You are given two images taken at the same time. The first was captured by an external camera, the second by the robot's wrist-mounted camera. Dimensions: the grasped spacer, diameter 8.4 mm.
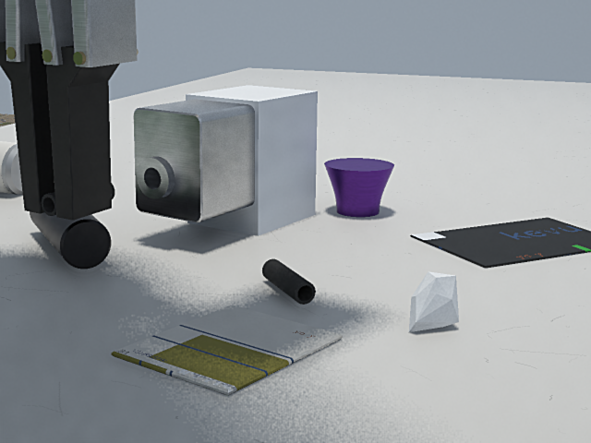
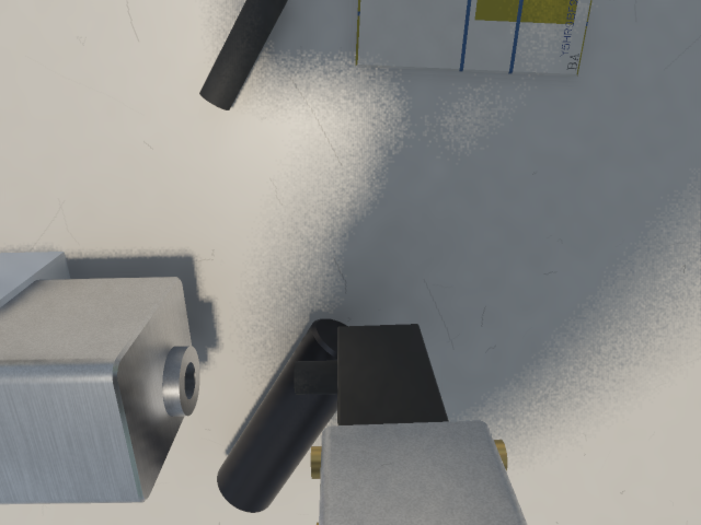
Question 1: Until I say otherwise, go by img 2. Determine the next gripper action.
It's lined up and straight, so push it straight in.
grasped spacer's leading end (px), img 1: [107, 190]
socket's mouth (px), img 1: [152, 178]
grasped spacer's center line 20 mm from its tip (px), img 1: [70, 199]
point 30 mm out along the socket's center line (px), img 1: [102, 190]
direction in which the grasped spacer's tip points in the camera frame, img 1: [0.54, -0.20, 0.82]
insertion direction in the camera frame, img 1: [0.54, -0.20, 0.82]
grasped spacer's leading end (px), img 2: [295, 377]
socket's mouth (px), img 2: [190, 380]
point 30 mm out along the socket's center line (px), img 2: [306, 378]
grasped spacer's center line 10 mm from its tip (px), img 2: [334, 377]
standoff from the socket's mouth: 27.3 mm
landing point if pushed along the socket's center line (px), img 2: [190, 379]
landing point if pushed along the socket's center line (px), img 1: [152, 179]
